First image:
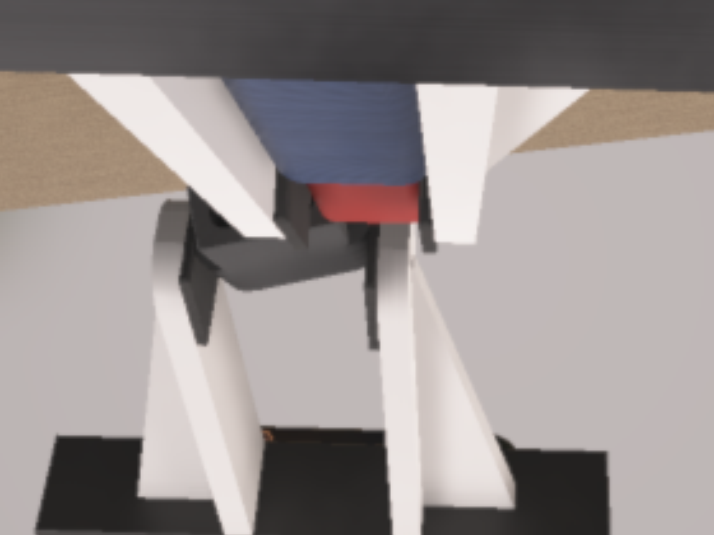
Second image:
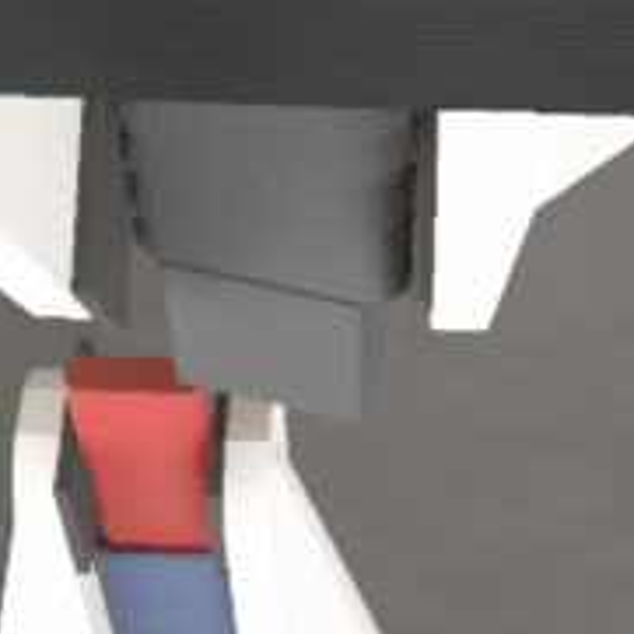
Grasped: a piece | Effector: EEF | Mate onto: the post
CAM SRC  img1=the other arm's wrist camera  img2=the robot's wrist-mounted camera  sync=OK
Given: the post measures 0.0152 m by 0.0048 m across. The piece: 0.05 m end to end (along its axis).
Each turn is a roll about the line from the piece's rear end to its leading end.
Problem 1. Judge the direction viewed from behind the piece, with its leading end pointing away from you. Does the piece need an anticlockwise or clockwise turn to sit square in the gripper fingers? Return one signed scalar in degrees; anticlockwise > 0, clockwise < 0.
13
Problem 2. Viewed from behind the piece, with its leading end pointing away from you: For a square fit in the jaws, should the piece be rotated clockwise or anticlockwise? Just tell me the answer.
anticlockwise
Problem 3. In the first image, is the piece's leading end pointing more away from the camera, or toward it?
toward
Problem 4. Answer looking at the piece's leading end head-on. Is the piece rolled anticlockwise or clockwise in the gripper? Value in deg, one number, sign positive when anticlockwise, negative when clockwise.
13
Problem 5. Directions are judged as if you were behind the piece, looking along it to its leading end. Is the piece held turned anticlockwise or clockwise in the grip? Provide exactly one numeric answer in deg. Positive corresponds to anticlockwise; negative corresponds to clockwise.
-13
